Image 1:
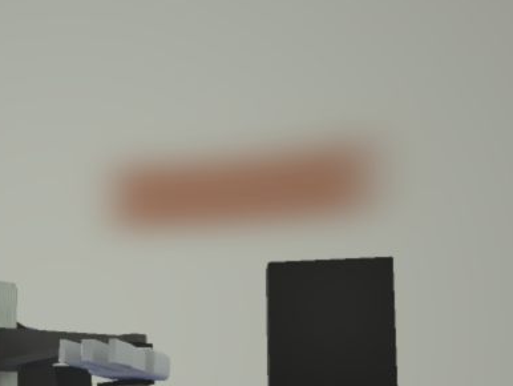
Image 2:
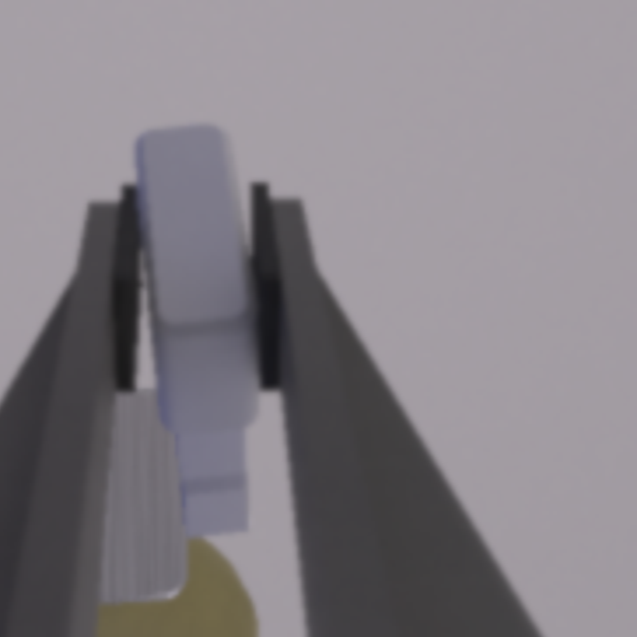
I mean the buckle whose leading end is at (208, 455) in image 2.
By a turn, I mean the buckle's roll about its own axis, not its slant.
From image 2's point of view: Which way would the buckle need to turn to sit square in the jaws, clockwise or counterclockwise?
Clockwise
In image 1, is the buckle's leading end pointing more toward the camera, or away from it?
Toward
